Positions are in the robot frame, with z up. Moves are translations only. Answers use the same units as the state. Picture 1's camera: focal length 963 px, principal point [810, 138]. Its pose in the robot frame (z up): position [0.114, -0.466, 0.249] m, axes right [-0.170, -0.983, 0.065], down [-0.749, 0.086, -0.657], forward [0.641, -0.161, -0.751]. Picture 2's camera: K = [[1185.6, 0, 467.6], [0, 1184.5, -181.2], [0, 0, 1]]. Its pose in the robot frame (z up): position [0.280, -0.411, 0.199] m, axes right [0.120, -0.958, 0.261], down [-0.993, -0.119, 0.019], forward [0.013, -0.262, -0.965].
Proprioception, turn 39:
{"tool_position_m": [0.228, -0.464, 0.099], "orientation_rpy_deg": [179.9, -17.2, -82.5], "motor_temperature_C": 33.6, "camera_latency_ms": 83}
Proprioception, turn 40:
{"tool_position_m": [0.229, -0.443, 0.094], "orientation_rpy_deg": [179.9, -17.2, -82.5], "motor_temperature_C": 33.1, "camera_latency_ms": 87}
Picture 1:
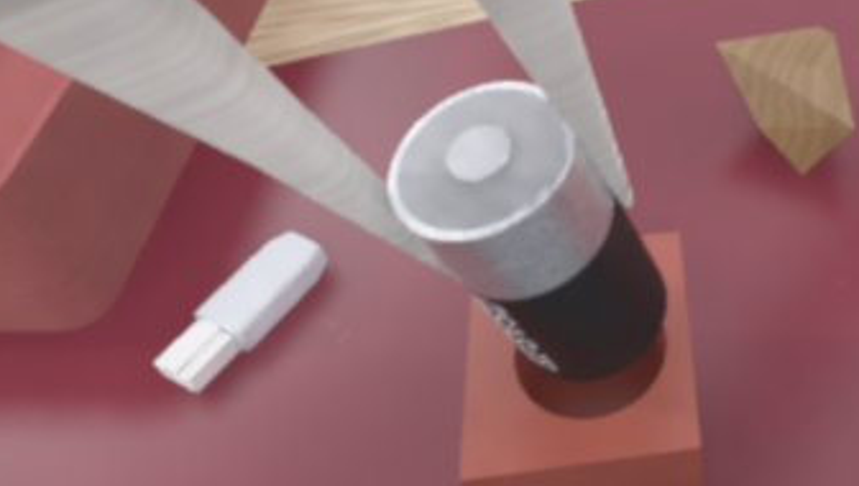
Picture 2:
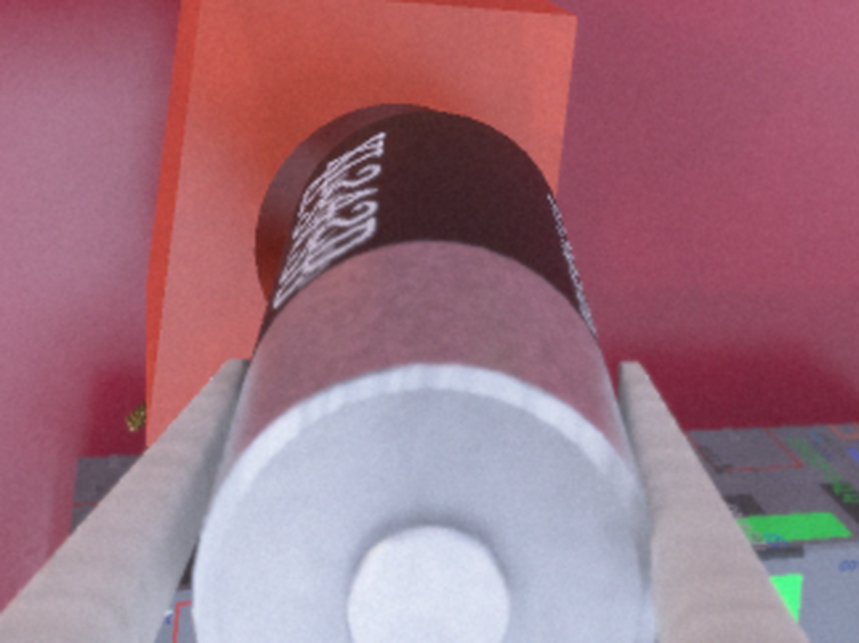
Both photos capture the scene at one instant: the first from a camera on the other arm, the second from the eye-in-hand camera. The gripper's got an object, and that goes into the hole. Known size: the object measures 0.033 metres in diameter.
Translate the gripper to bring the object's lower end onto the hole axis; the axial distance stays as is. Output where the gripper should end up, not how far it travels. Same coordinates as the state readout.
[0.226, -0.441, 0.094]
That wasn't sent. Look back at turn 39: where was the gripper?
[0.228, -0.464, 0.099]
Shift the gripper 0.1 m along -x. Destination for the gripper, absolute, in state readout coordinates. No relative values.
[0.129, -0.443, 0.094]
